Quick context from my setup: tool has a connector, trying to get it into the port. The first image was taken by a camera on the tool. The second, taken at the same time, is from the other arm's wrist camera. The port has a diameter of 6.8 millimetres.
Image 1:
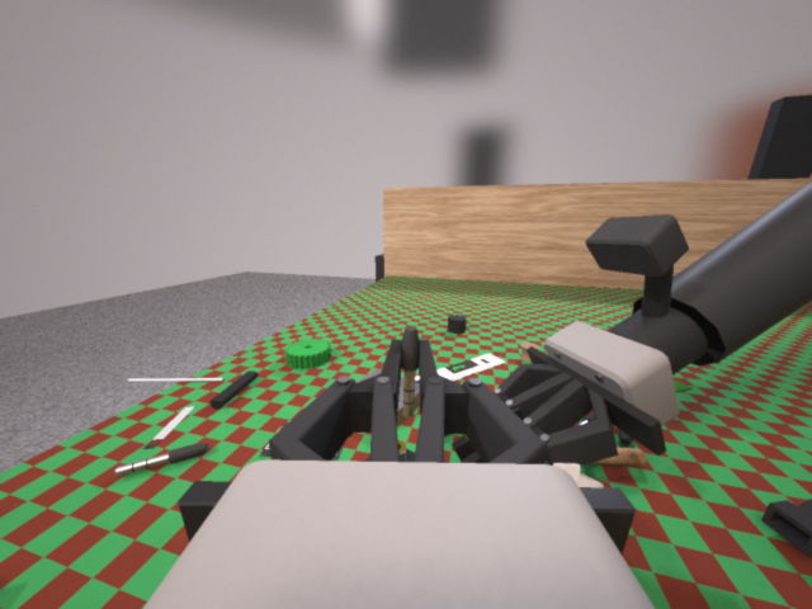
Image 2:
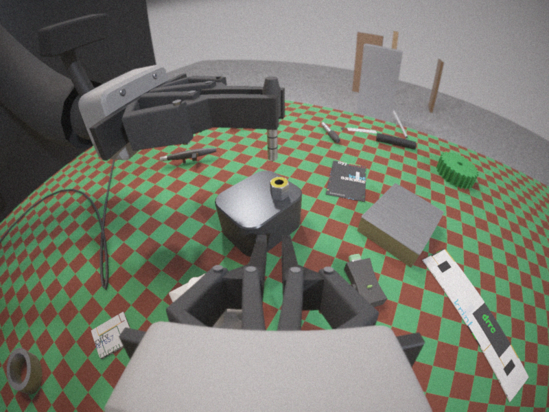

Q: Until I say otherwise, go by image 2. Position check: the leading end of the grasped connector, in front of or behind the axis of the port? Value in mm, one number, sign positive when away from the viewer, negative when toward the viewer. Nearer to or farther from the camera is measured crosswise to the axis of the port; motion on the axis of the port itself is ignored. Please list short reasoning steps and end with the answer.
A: Image 2: lower end at (272, 159), port at (279, 182)
Image 1: lower end at (408, 415), port at (395, 446)
Let g be the gap along the axis, d the offset away from image 2's camera, and s the offset to the right in image 2
s ≈ -3.9 mm
In image 2 it looks 14.5 mm out along the axis: 0.79 g + 0.61 d + 0.01 s = 14.5
In image 1 it looks 7.6 mm across the axis (right is positive): -0.98 d - 0.2 s = 7.6
Solving: g = 23.8 mm, d = -7.0 mm
Answer: -7.0
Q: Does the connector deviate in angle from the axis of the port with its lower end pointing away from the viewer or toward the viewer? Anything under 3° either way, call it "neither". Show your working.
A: Lower end at (272, 159)
50 mm back along its center line: (271, 81)
If it were straight, that would be at (269, 80)
The difference has a component of 0.6 px toward the viewer
At about 0.46 px/mm, that's 0.6 / 0.46 = 1.3 mm
Its tail end leans asin(1.3 / 50) = 1° that way, so its lower end points away from the viewer
Answer: neither
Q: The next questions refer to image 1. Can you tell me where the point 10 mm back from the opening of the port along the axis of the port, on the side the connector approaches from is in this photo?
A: (395, 432)
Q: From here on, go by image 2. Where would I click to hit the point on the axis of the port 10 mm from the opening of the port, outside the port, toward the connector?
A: (278, 170)
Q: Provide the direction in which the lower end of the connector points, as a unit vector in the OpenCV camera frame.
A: [0.01, 0.71, 0.71]
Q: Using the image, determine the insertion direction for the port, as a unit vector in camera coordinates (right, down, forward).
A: [0.03, 0.73, 0.69]
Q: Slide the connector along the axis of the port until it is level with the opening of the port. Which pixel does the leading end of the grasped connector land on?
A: (273, 188)
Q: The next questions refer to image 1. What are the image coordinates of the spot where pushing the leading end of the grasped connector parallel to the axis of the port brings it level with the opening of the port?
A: (408, 449)
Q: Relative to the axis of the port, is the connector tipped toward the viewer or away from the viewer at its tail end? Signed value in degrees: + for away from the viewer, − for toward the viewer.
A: 1
